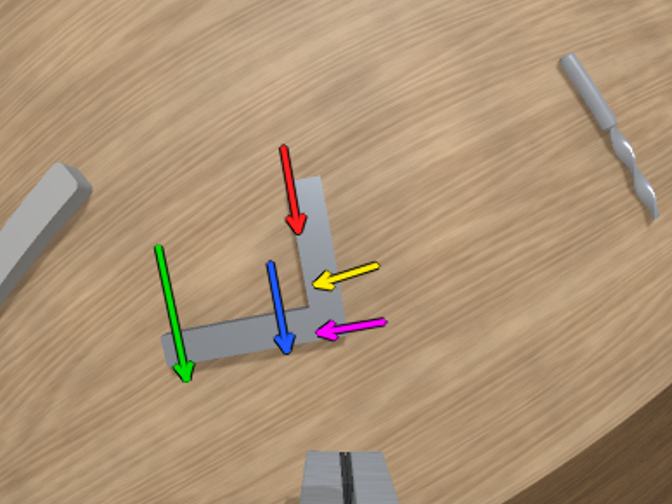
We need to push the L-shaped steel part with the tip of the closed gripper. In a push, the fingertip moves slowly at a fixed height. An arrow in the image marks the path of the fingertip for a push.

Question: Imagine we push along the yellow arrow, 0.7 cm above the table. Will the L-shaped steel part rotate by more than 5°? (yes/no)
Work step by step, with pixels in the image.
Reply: The push goes from [376, 265] to [316, 284].
In the image, it goes mostly left.
The center of mass is at [277, 297].
The push's line passes through the center of mass.
Pushing left, through the center of mass, slides it with almost no turn.
Answer: no
